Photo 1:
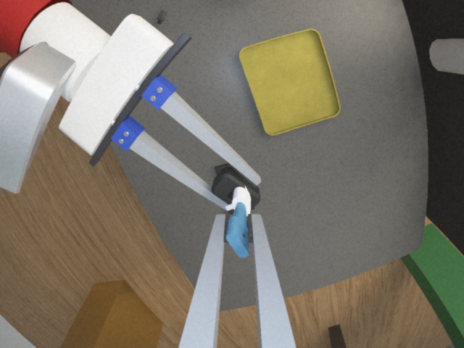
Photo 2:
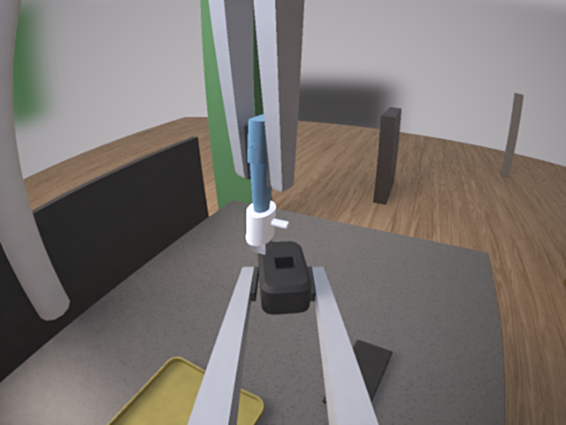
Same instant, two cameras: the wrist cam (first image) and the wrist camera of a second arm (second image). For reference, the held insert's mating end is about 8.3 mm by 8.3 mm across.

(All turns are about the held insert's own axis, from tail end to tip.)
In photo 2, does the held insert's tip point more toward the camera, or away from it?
Away
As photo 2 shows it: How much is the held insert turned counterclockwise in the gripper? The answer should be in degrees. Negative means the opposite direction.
26.2
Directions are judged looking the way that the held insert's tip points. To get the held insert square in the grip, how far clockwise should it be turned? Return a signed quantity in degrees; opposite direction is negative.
26.2
